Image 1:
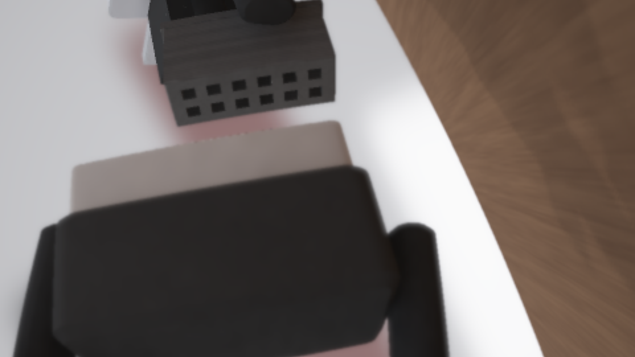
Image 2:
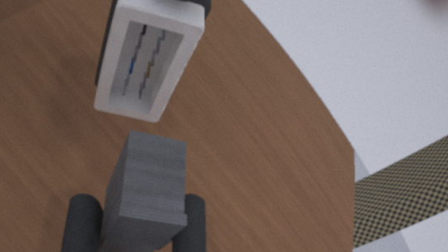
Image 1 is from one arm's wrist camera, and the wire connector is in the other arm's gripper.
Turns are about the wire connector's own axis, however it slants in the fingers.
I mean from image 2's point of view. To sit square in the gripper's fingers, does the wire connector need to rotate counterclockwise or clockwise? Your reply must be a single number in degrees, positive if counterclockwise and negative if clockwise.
+21.1
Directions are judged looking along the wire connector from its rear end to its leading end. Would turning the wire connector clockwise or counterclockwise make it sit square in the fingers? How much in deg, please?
21.1 degrees counterclockwise
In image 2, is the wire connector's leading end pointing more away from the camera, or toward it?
away
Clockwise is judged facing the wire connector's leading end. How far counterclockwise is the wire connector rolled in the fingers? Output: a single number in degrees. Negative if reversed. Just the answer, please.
+21.1
